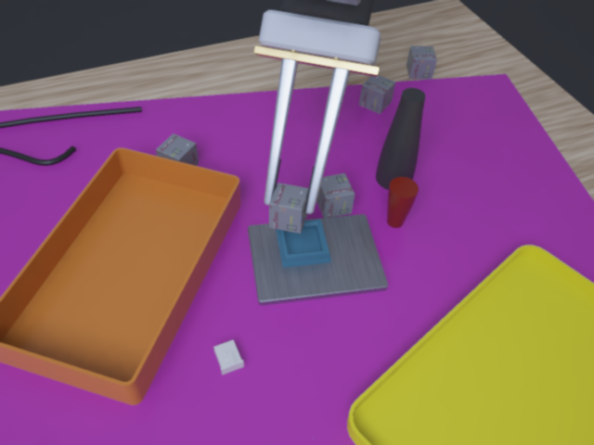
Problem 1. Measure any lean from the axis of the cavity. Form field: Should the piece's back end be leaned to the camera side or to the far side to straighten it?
The back end should be leaned 5° to the camera side.
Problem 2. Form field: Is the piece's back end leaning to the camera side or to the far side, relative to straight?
The back end leans 5° to the far side.
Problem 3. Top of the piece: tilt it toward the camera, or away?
Toward
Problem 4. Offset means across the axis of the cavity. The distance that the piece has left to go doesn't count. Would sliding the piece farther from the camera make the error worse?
Yes
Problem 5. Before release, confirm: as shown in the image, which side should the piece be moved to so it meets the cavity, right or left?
Right
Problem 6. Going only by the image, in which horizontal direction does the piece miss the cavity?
Leftward
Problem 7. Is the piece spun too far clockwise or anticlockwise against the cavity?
clockwise
